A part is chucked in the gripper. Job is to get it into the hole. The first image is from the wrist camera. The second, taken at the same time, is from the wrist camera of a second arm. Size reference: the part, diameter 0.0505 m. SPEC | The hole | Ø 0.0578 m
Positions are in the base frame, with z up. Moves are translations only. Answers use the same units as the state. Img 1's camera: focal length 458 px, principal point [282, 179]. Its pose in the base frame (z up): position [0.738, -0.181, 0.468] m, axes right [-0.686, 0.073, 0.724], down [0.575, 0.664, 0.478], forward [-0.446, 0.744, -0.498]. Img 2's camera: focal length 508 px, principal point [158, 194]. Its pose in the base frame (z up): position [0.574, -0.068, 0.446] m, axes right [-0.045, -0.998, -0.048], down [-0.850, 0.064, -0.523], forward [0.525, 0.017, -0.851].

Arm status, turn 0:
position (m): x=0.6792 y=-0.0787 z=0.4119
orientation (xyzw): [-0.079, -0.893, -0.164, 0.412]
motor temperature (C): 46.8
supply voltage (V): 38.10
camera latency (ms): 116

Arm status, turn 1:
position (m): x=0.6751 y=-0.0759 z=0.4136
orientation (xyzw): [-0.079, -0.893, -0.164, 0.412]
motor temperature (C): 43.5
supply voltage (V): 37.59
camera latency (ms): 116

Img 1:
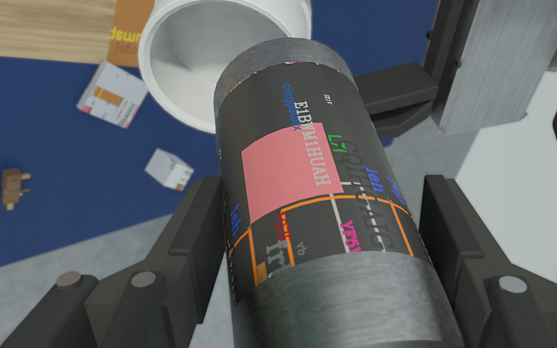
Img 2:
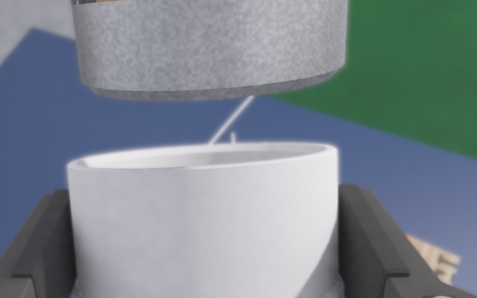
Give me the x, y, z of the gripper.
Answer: x=0.6751 y=-0.0759 z=0.4136
